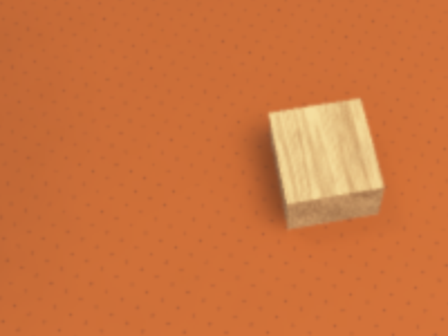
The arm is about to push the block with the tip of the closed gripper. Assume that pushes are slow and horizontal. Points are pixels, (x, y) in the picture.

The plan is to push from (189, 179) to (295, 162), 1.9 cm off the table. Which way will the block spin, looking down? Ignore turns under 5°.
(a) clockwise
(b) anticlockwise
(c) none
c
